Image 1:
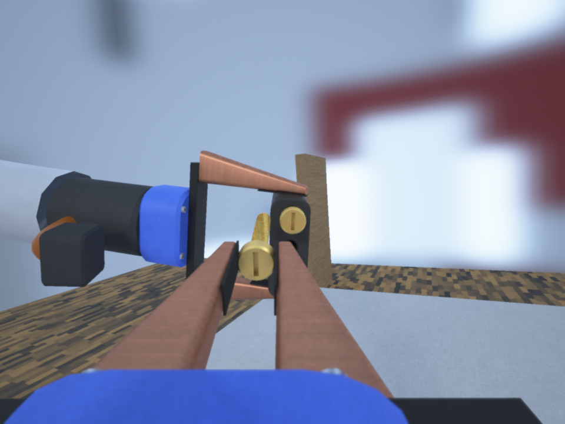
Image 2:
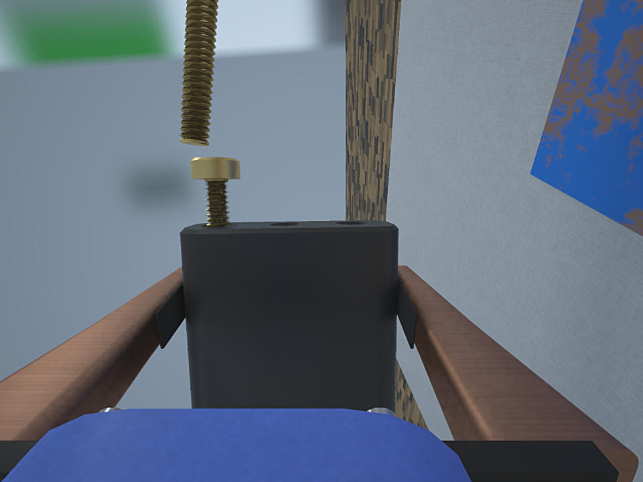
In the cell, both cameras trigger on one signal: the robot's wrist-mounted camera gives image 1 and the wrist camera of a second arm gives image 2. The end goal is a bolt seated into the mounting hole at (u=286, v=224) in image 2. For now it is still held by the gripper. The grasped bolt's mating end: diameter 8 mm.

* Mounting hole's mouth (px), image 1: (290, 247)
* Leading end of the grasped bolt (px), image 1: (263, 218)
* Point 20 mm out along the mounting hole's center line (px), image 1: (291, 257)
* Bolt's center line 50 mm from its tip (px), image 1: (257, 257)
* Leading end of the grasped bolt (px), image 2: (194, 144)
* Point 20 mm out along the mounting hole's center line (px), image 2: (284, 162)
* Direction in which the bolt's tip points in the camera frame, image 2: [-0.11, 0.99, 0.13]
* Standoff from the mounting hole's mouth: 23.8 mm
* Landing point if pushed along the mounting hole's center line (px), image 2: (199, 231)
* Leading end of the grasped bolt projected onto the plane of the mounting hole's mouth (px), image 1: (265, 211)

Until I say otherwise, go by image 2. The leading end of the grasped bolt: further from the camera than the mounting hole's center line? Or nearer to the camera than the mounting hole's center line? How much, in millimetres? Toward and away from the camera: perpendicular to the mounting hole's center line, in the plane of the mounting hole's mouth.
Nearer, 12.9 mm

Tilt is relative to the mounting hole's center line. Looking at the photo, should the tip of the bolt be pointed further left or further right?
It should be pointed further right.

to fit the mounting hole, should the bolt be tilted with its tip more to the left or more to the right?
right

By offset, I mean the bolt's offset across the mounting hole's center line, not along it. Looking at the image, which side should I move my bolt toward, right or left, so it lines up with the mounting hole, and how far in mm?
Right, 25.8 mm
